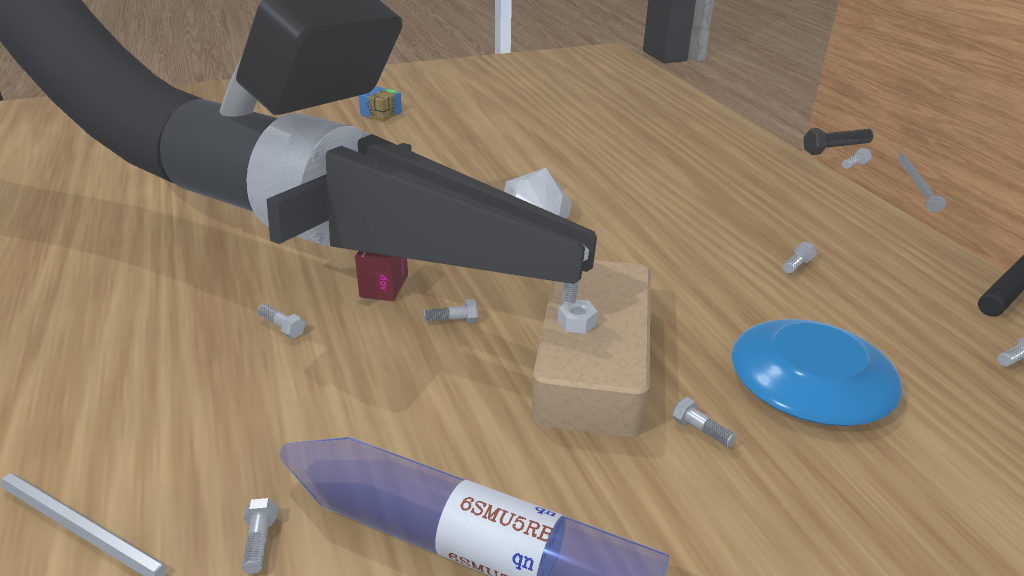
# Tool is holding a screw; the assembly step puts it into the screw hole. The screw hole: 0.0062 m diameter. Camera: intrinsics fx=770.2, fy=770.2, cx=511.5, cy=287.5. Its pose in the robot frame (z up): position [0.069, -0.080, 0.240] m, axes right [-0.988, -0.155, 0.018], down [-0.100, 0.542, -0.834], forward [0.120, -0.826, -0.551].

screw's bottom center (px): (569, 300)
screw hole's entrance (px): (578, 309)
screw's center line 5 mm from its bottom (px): (570, 289)
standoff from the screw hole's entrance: 3 mm
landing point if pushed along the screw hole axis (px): (568, 306)
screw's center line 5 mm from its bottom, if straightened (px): (569, 289)
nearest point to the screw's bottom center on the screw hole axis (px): (578, 303)
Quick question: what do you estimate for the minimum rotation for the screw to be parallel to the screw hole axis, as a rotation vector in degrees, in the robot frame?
[-5, 2, 0]
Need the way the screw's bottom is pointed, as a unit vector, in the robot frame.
[0.04, 0.09, -1.00]
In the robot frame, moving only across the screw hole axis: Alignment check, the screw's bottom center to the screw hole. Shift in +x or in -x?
-x
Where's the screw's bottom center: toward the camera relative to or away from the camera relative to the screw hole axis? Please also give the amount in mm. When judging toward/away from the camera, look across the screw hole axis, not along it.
away, 1 mm
